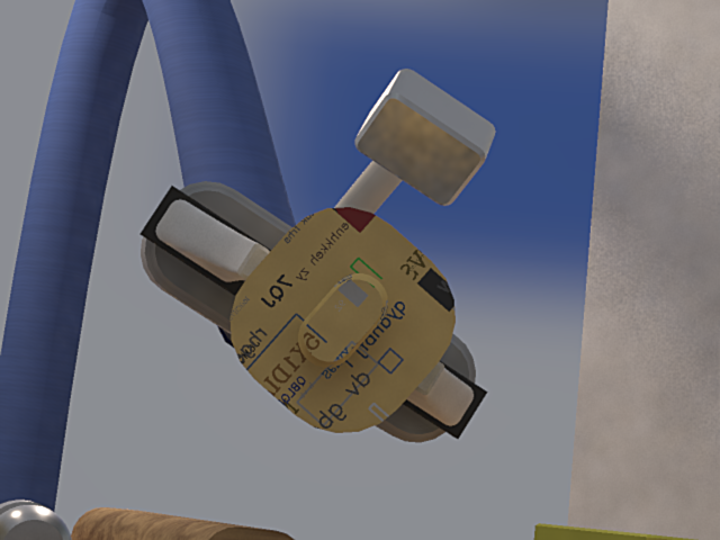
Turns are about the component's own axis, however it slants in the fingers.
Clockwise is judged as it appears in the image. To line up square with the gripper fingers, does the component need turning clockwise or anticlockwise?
anticlockwise
